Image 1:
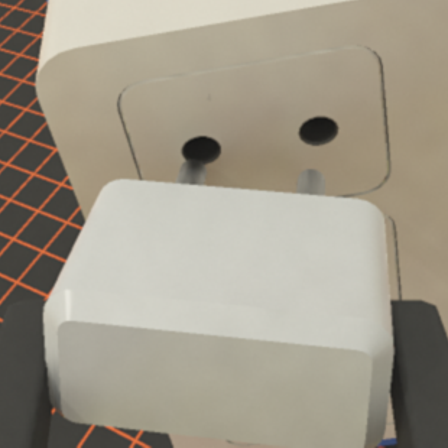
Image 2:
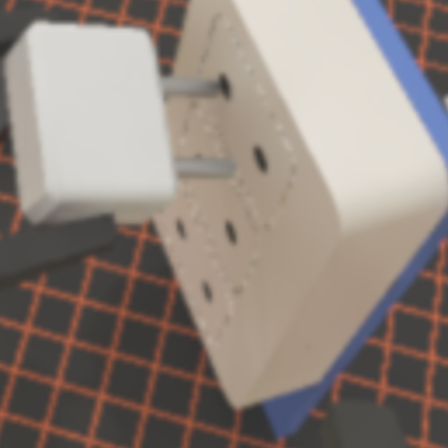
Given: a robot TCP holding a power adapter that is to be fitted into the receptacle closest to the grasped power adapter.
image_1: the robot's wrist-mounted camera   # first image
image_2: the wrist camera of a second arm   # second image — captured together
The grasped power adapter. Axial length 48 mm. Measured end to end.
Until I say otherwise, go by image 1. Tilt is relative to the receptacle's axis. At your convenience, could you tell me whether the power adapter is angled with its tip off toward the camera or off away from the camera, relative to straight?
Away

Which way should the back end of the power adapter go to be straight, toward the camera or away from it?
Away from the camera, by 18°.

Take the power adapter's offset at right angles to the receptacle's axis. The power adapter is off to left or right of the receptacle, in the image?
Left

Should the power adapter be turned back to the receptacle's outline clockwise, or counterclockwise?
counterclockwise

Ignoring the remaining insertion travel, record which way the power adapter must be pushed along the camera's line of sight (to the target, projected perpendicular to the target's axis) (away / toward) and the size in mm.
Toward, 5 mm

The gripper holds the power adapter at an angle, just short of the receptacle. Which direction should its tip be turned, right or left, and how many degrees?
Left, 9 degrees

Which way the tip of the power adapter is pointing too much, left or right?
It points too much to the right.

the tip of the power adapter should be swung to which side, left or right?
left
